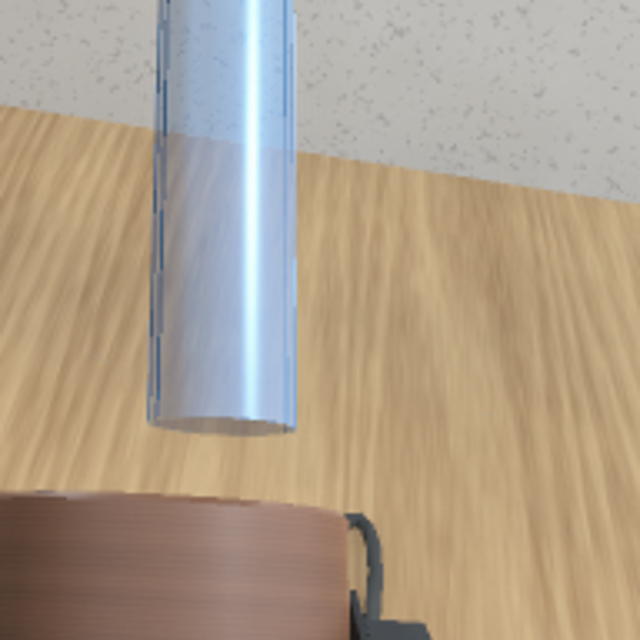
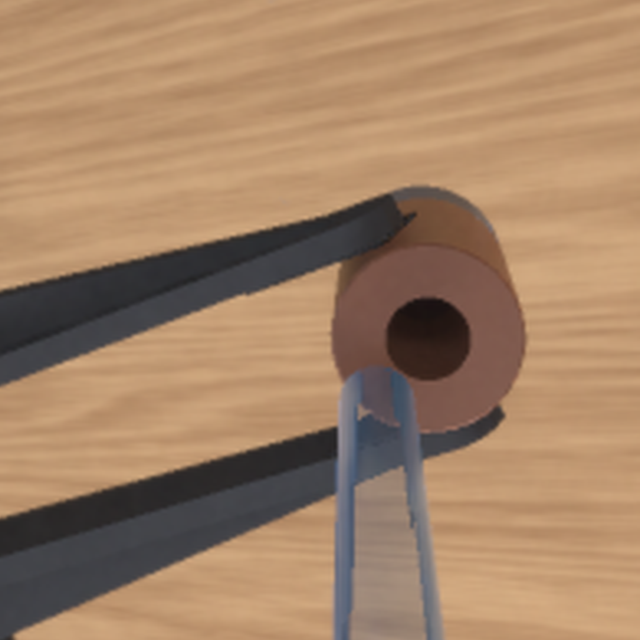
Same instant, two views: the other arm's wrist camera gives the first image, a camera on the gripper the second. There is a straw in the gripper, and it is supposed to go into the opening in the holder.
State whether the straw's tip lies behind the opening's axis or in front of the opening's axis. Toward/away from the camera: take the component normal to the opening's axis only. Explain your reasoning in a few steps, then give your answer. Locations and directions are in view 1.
View 1: tip at [221, 426], opening at [160, 505]
View 2: tip at [376, 402], opening at [428, 339]
Let g be the gap along the axis, d the offset away from view 1's camera, and s the offset to the right in view 1
s ≈ 3.8 mm
In view 1 it looks 4.7 mm out along the axis: 1.0 g - 0.05 d = 4.7
In view 2 it looks -6.9 mm across the axis (right is positive): 0.95 d + 0.31 s = -6.9
Solving: g = 4.3 mm, d = -8.5 mm
Final answer: in front

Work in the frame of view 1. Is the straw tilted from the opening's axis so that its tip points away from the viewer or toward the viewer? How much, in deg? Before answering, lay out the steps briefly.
Tip at [221, 426]
20 mm back along its center line: [224, 112]
If it were straight, that would be at [223, 110]
The difference has a component of 1.7 px away from the viewer
At about 4.17 px/mm, that's 1.7 / 4.17 = 0.4 mm
Its tail end leans asin(0.4 / 20) = 1° that way, so its tip points toward the viewer
Final answer: toward, 1°

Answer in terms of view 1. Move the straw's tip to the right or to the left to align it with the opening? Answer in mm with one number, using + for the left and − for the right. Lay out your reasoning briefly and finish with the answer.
Tip at [221, 426], opening at [160, 505]
Gap along the axis ≈ 4.3 mm
Pushed straight in, it lands at [220, 500]
Its miss has a component of 60.2 px to the right
Scale that way ≈ 16.03 px/mm
Offset = 60.2 / 16.03 = 3.8 mm
Final answer: 3.8
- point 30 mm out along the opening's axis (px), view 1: [169, 64]
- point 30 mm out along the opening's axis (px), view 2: [435, 413]
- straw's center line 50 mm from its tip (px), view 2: [384, 564]
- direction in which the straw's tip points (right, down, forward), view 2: [0.04, -0.12, 0.99]
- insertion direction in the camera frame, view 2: [0.06, -0.13, 0.99]
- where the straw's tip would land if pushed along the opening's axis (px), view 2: [376, 392]

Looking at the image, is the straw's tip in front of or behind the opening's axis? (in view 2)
behind
